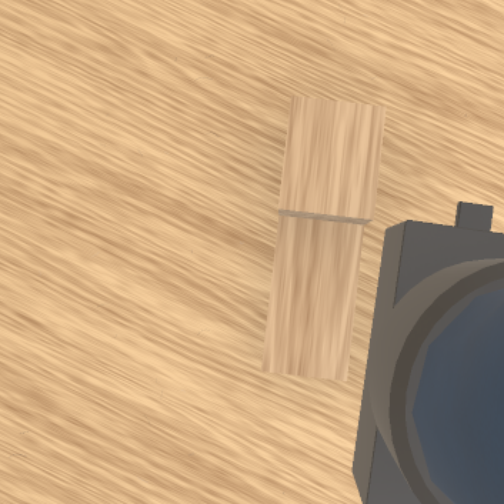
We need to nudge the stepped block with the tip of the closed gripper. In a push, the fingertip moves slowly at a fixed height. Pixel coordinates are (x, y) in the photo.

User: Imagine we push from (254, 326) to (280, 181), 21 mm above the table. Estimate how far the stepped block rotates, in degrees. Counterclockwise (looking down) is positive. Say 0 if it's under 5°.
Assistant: -31
